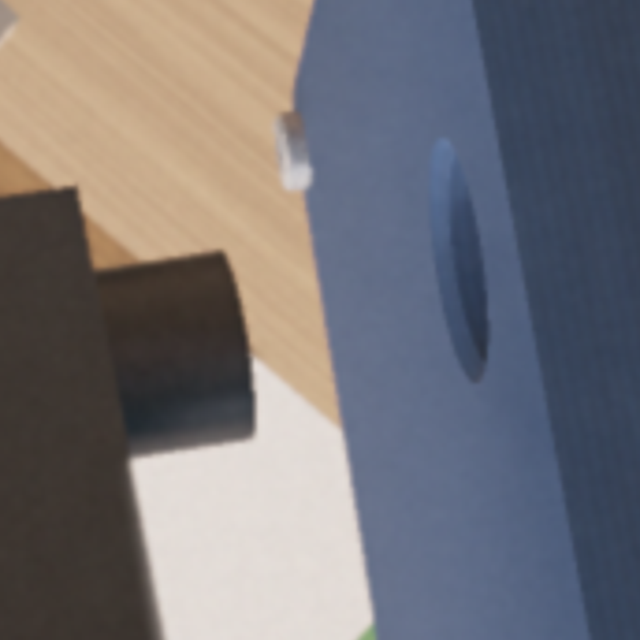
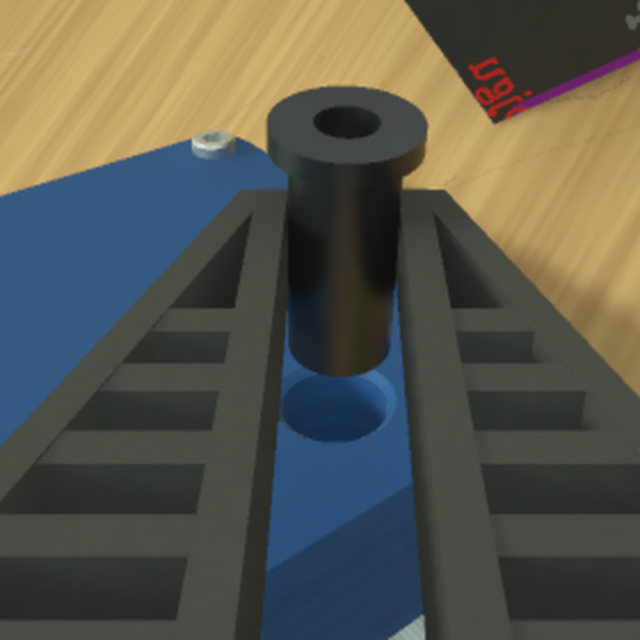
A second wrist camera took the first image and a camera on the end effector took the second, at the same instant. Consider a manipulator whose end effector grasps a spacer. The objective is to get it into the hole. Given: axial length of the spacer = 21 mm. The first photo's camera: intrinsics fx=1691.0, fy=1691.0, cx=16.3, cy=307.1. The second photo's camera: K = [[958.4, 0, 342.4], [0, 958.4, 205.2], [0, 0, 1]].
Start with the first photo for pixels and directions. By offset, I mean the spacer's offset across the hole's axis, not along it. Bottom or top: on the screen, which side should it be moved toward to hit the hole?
top

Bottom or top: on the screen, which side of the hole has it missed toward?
bottom

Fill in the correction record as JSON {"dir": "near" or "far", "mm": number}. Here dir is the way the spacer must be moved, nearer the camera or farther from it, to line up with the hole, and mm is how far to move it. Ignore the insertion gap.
{"dir": "far", "mm": 5}

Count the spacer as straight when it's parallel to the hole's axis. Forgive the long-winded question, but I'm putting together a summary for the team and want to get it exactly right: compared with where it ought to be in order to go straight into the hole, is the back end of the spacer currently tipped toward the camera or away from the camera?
Toward

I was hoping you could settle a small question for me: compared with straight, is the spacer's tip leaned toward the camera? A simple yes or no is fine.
No
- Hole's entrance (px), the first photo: (456, 260)
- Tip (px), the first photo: (235, 345)
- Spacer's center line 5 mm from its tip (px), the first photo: (126, 362)
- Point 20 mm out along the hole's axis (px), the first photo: (45, 319)
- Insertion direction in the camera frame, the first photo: [0.99, -0.14, -0.07]
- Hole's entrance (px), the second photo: (334, 399)
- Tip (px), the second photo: (339, 341)
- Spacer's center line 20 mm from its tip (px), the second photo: (346, 137)
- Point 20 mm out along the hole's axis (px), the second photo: (333, 219)
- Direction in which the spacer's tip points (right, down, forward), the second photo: [-0.03, 0.83, 0.55]
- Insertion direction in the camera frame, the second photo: [0.00, 0.88, 0.48]
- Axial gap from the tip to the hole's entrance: 11 mm
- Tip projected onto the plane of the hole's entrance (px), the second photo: (339, 441)
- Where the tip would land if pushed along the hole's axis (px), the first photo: (487, 309)

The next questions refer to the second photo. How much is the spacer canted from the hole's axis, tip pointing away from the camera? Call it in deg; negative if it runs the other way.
5

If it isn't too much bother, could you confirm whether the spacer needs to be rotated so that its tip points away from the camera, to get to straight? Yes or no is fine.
No
